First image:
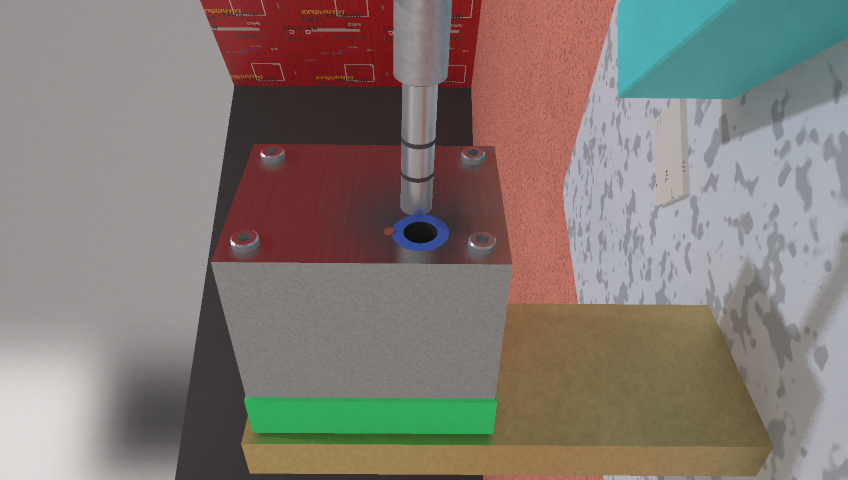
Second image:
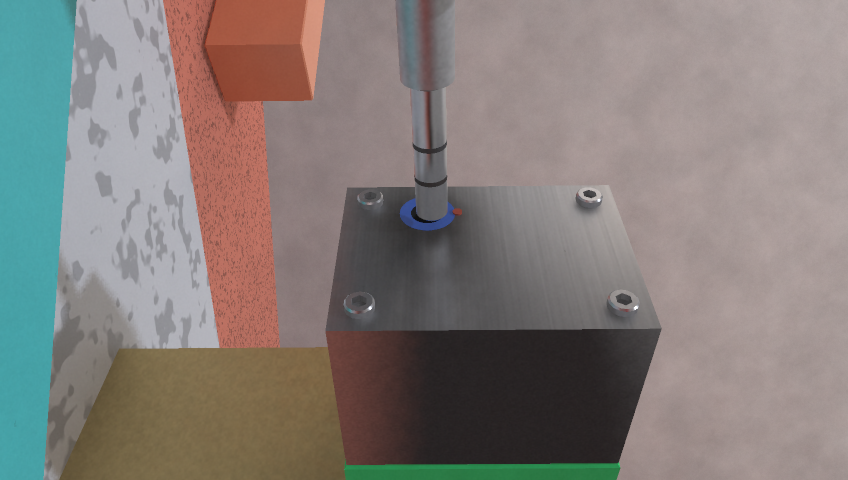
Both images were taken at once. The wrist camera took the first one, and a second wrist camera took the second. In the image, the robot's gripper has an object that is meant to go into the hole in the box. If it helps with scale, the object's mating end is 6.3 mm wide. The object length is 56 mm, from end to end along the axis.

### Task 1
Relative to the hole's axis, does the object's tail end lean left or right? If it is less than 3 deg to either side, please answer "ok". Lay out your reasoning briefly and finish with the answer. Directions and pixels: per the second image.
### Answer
Tip at (431, 214)
30 mm back along its center line: (427, 77)
If it were straight, that would be at (431, 77)
The difference has a component of 3.9 px left
At about 5.77 px/mm, that's 3.9 / 5.77 = 0.7 mm
Its tail end leans asin(0.7 / 30) = 1° that way, so its tip points right
So: ok
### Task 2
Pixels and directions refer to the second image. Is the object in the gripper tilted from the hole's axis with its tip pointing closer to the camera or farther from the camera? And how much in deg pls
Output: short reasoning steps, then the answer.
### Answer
If it were straight, the object would be seen about 52° from end-on
It's seen about 52° from end-on
Its tail end leans 52 - 52 = 0°
So: 0 deg
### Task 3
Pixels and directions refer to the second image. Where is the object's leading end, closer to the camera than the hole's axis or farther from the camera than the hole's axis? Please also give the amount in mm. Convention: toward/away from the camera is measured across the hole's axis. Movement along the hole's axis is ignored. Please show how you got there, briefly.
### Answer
The second image: tip at (431, 214), hole at (427, 213)
The first image: tip at (416, 210), hole at (420, 232)
Let g be the gap along the axis, d the offset away from the second image's camera, and s the offset to the right in the second image
s ≈ 0.9 mm
In the second image it looks -0.3 mm out along the axis: 0.79 g + 0.61 d = -0.3
In the first image it looks 4.6 mm out along the axis: 0.77 g - 0.63 d = 4.6
Solving: g = 2.7 mm, d = -4.0 mm
So: closer, 4.0 mm
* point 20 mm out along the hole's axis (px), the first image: (421, 147)
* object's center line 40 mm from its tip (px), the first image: (422, 17)
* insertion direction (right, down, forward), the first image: [-0.01, 0.77, 0.64]
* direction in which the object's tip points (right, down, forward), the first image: [-0.03, 0.77, 0.64]
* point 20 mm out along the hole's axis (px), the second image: (426, 129)
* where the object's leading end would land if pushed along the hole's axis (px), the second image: (432, 224)
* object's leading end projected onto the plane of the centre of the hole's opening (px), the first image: (416, 220)
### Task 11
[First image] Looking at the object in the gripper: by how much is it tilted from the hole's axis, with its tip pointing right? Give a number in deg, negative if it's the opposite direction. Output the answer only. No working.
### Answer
-1
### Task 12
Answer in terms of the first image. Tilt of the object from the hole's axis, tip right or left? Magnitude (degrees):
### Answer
left, 1 deg
